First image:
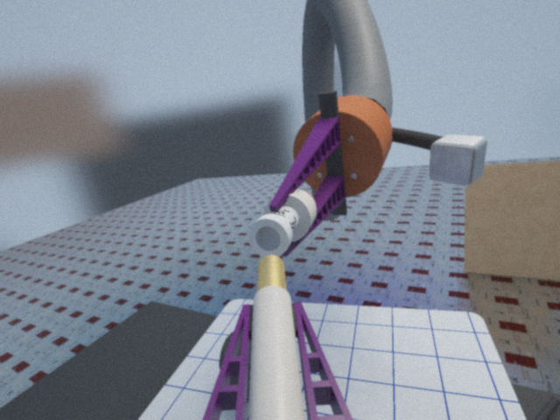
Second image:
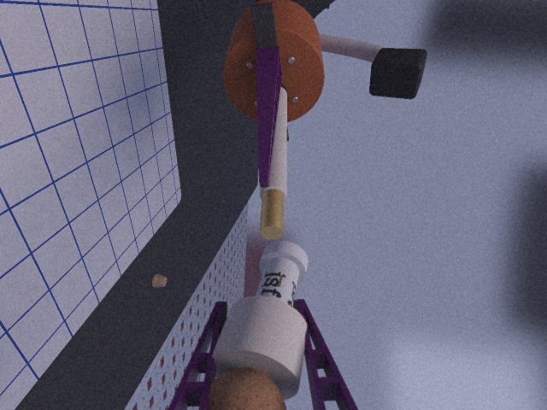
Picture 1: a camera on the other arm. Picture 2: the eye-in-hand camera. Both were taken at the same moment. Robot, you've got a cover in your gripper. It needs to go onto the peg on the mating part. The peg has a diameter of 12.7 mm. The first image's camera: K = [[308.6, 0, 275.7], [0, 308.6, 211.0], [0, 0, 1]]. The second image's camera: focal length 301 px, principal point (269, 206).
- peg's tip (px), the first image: (270, 266)
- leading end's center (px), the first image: (267, 238)
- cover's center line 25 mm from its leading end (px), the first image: (281, 224)
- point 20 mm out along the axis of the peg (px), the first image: (270, 245)
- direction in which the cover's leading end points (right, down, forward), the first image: [-0.29, 0.26, -0.92]
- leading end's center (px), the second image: (285, 257)
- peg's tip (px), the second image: (271, 233)
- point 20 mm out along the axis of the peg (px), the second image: (270, 268)
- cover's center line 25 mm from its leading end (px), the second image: (274, 298)
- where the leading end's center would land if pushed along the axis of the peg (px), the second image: (285, 233)
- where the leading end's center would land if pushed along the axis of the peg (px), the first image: (268, 253)

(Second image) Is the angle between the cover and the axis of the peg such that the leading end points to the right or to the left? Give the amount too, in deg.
right, 11°

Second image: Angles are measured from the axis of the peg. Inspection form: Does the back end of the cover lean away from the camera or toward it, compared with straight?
The back end leans 18° toward the camera.

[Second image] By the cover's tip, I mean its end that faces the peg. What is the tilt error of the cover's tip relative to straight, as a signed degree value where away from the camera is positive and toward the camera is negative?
+18°
